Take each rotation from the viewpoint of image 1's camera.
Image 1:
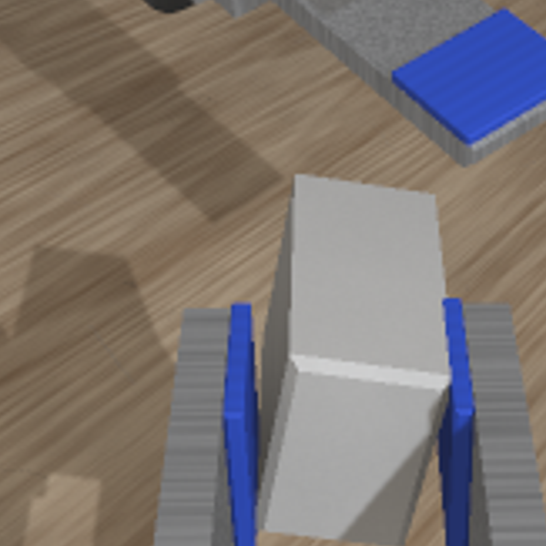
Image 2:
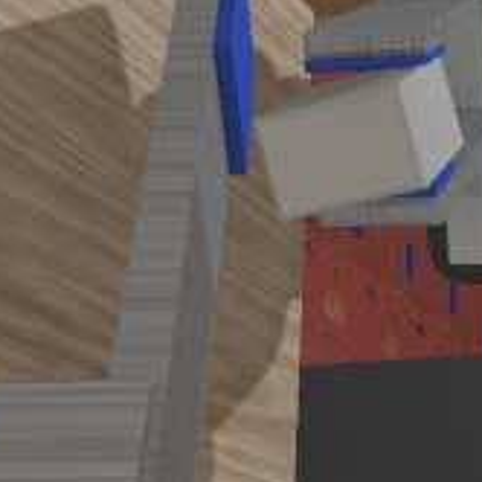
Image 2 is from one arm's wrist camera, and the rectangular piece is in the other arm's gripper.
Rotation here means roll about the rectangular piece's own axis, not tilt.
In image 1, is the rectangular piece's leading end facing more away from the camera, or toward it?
Away
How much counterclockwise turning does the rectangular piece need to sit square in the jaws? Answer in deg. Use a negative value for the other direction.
+11
